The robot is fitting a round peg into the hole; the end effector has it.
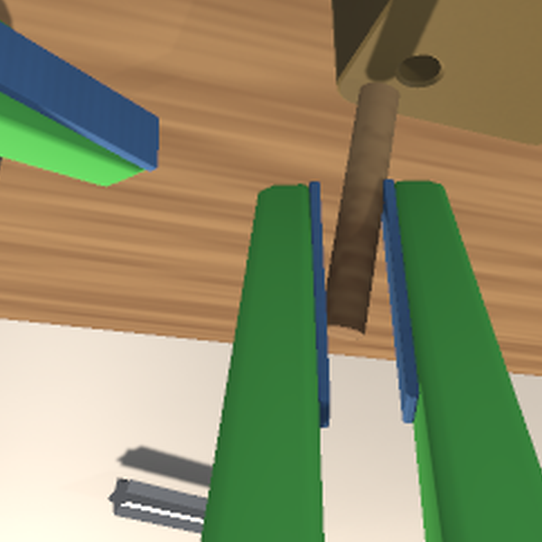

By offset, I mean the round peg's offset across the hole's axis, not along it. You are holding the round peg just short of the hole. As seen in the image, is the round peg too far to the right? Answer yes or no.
No
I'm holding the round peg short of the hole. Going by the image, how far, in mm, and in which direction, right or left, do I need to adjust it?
5 mm, right
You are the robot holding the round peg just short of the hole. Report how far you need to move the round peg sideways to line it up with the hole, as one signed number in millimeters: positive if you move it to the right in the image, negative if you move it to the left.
+5 mm
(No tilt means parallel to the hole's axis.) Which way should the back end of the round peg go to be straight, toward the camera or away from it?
Toward the camera, by 8°.
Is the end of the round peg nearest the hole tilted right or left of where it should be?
right
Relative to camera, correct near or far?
Near
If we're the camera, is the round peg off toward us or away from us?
away from us
